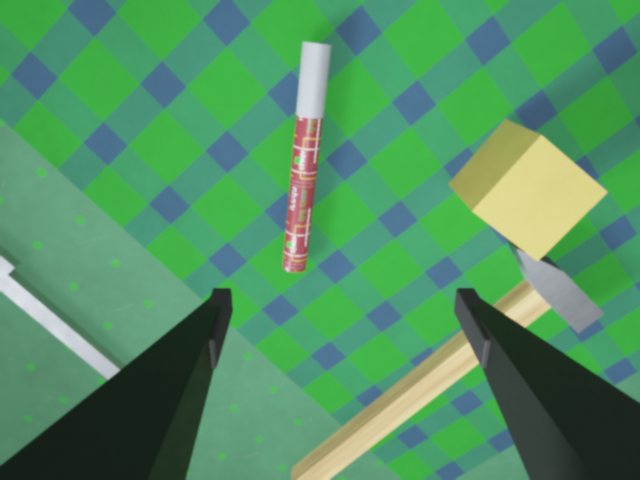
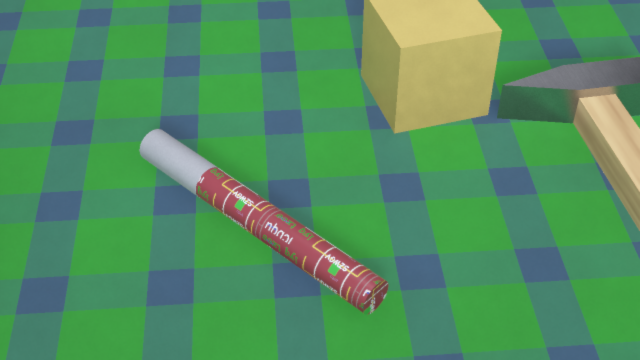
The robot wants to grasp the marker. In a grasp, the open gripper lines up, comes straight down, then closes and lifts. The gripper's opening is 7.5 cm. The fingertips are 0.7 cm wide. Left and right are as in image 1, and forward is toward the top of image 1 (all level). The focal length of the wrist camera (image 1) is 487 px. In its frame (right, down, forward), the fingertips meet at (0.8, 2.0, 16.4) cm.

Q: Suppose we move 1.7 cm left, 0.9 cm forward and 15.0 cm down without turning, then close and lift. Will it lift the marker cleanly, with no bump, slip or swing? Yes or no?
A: Yes
